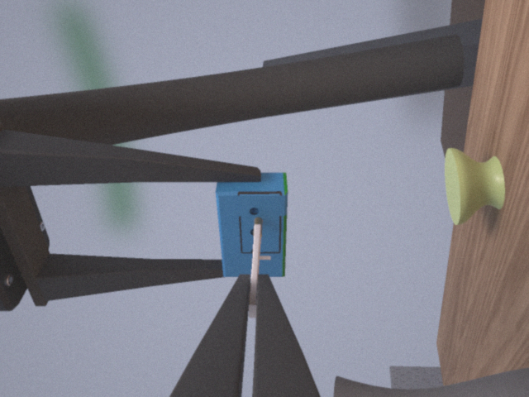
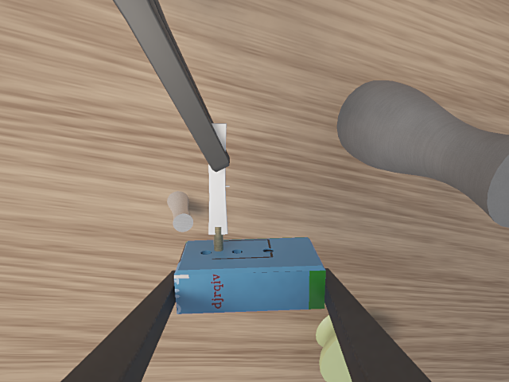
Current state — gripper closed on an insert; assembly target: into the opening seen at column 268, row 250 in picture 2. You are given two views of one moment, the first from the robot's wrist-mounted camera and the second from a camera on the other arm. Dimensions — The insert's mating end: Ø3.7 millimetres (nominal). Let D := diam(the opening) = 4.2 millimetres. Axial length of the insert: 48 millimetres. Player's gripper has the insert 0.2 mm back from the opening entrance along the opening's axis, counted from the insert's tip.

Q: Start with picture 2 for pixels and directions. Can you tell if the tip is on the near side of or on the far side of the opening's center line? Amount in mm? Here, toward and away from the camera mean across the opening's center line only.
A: Far side, 2 mm
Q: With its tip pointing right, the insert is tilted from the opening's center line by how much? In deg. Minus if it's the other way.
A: -1
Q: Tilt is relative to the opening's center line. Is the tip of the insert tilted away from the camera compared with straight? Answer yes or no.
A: yes
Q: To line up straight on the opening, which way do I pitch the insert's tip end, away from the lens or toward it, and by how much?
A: Toward the lens, 2°
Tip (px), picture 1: (258, 220)
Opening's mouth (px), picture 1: (255, 251)
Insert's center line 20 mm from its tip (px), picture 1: (256, 252)
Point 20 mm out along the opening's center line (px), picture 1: (254, 284)
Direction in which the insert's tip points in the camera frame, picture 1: [0.04, -0.61, 0.79]
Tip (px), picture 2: (218, 249)
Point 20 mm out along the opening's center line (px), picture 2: (267, 199)
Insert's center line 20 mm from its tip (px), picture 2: (217, 200)
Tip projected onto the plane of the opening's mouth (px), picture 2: (218, 250)
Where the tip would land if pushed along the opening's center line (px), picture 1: (258, 219)
